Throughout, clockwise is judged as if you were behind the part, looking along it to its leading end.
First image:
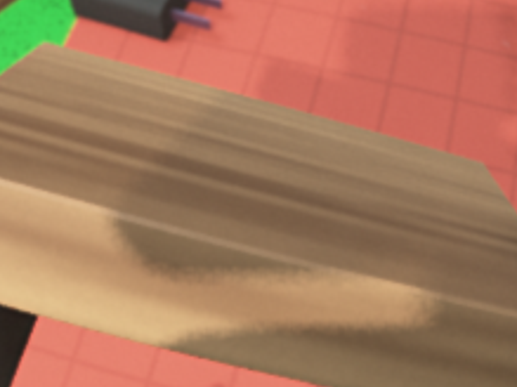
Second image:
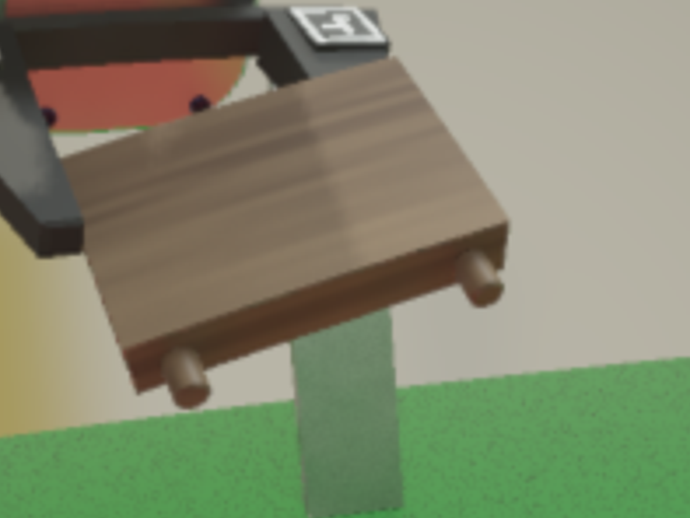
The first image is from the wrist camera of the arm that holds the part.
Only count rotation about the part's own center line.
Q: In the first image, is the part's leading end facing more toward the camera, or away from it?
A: Away
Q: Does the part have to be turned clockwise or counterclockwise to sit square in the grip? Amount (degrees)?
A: 16 deg counterclockwise
